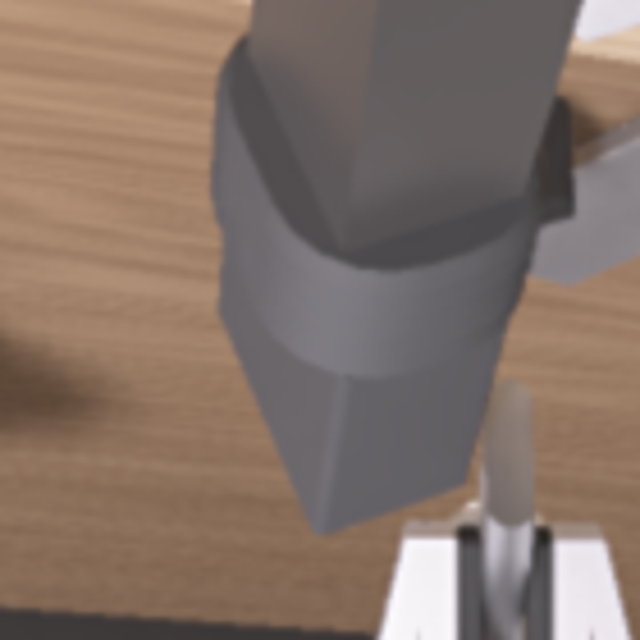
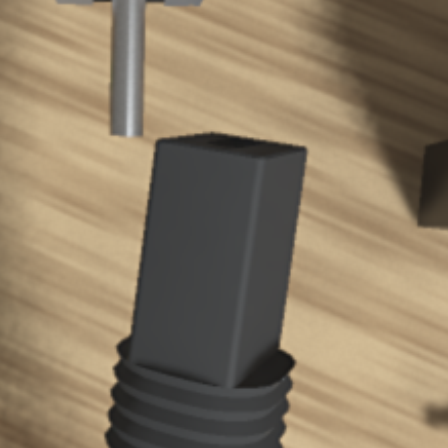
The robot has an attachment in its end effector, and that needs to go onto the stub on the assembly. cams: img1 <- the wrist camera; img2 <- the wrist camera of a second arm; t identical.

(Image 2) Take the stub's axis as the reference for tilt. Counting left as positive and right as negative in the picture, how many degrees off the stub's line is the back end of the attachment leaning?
6°

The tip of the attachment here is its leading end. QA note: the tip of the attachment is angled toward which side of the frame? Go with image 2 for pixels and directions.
Right

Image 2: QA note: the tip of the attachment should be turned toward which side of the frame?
Left

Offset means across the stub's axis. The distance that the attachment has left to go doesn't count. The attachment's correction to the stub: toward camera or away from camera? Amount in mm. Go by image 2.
Toward camera, 5.2 mm.

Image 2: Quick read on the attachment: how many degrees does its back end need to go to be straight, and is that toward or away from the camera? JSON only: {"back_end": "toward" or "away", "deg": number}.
{"back_end": "toward", "deg": 3}

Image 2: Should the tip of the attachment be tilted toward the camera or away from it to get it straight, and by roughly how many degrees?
Away from the camera, 3°

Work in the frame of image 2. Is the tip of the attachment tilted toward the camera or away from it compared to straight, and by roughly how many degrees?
Toward the camera, 3°

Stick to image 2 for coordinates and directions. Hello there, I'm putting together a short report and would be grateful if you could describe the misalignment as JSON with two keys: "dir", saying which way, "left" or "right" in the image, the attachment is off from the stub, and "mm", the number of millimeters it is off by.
{"dir": "right", "mm": 12.3}
